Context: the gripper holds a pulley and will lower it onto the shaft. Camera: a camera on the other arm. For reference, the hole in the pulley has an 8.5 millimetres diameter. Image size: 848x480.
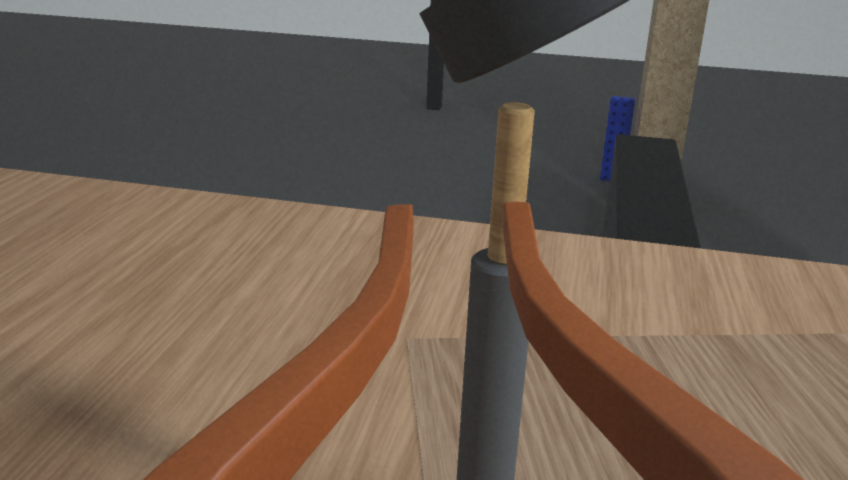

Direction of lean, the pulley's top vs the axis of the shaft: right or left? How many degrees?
left, 31°
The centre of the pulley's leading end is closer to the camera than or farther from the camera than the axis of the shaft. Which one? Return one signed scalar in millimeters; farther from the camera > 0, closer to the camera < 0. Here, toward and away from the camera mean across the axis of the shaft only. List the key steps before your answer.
Lower end at (556, 31), shaft at (516, 106)
Gap along the axis ≈ 13.1 mm
Pushed straight on, it lands at (550, 88)
Its miss has a component of 20.0 px farther from the camera
Scale that way ≈ 1.1 px/mm
Offset = 20.0 / 1.1 = 18.2 mm
Answer: +18.2
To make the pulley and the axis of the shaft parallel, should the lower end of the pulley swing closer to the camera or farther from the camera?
farther
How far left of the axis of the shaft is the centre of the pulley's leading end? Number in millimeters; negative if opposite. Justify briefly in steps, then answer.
Lower end at (556, 31), shaft at (516, 106)
Gap along the axis ≈ 13.1 mm
Pushed straight on, it lands at (550, 88)
Its miss has a component of 31.9 px right
Scale that way ≈ 4.53 px/mm
Offset = 31.9 / 4.53 = 7.0 mm
Answer: -7.0
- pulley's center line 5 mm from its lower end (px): (546, 10)
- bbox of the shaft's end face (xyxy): [503, 102, 530, 109]
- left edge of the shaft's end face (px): (503, 104)
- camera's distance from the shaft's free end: 17.7 cm
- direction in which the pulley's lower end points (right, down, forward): [0.46, 0.86, 0.21]
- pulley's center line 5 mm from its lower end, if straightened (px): (558, 8)
